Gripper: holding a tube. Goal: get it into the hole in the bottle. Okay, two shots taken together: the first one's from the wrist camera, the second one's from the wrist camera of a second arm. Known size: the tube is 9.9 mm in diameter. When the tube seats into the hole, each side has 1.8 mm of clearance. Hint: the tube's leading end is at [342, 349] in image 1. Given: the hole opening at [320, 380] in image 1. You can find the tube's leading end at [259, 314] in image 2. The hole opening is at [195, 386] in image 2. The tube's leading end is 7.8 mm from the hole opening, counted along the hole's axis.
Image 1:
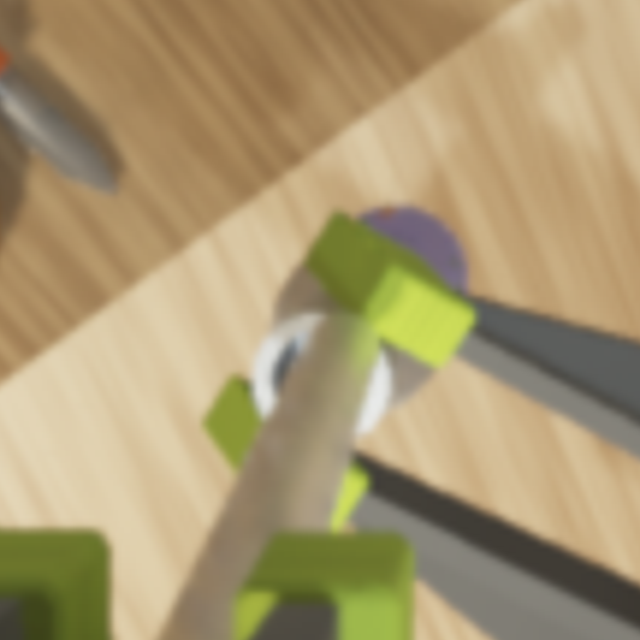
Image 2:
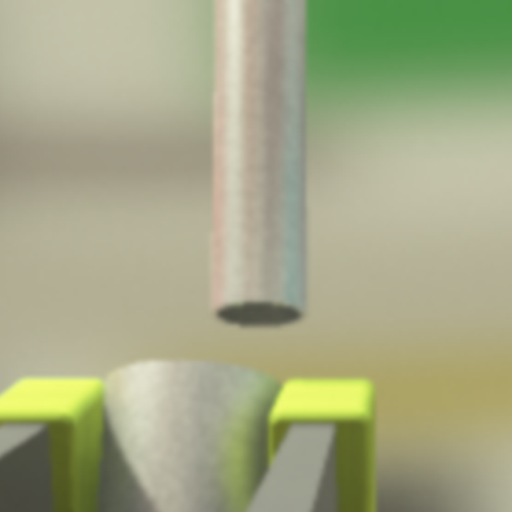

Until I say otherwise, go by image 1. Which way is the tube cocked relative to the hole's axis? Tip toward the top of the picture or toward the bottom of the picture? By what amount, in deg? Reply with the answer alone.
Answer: up, 3°
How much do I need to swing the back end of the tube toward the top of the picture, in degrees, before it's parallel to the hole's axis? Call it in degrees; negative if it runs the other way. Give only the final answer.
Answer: +3
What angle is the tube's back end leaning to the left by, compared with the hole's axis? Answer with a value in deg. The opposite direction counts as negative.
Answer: -1
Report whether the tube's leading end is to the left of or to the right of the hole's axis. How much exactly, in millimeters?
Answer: right, 3.8 mm
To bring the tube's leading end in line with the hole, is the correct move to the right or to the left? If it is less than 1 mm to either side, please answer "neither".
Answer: left
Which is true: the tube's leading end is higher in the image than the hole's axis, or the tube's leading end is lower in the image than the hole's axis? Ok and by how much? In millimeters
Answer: higher, 5.2 mm
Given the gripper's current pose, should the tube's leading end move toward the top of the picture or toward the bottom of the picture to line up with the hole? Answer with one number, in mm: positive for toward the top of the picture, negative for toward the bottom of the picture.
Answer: -5.2
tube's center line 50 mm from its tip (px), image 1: [311, 429]
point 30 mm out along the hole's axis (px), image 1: [294, 416]
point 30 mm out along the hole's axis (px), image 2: [207, 124]
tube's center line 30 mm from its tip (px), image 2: [260, 53]
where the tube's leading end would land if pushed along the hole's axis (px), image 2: [257, 385]
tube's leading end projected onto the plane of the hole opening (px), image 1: [348, 342]
